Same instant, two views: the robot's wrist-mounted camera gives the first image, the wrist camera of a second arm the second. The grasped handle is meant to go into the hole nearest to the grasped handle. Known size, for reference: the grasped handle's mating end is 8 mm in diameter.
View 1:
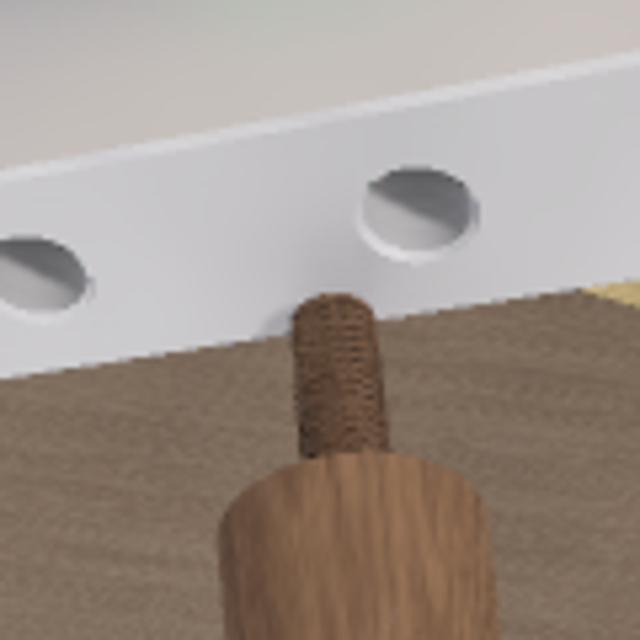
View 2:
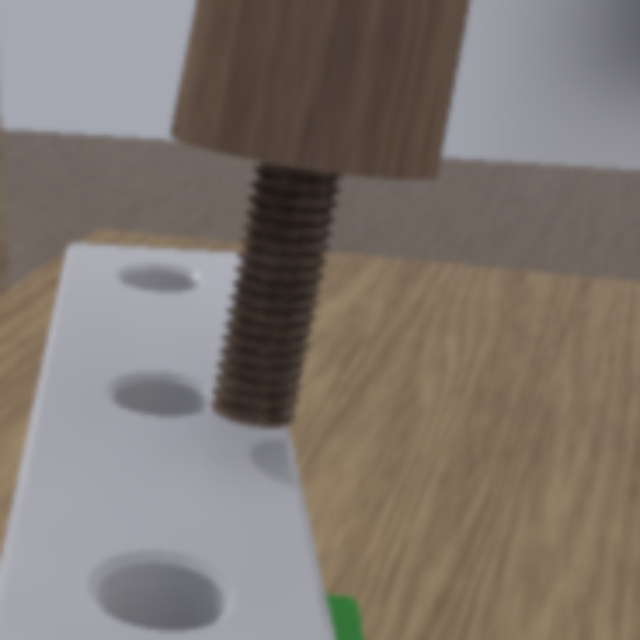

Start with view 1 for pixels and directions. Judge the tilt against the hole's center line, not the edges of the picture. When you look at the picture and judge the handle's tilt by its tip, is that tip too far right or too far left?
The tip is too far left.
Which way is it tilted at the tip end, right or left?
left
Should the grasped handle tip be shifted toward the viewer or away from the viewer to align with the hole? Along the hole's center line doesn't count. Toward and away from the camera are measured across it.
toward
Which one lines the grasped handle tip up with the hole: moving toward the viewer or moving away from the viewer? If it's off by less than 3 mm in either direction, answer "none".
toward
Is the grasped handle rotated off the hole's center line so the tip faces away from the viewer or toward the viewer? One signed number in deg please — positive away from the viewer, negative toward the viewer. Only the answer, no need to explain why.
-3
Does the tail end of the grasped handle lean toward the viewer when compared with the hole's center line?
no
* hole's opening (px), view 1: (416, 216)
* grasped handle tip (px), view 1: (332, 319)
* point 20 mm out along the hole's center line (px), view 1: (407, 386)
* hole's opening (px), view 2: (160, 393)
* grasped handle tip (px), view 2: (251, 414)
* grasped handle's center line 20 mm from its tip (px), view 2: (293, 199)
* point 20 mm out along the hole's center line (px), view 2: (176, 197)
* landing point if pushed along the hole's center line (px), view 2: (248, 441)
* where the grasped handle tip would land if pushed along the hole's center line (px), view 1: (334, 298)
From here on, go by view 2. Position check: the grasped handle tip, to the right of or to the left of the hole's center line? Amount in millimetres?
8.7 mm right
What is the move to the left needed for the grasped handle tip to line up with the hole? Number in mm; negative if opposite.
8.7
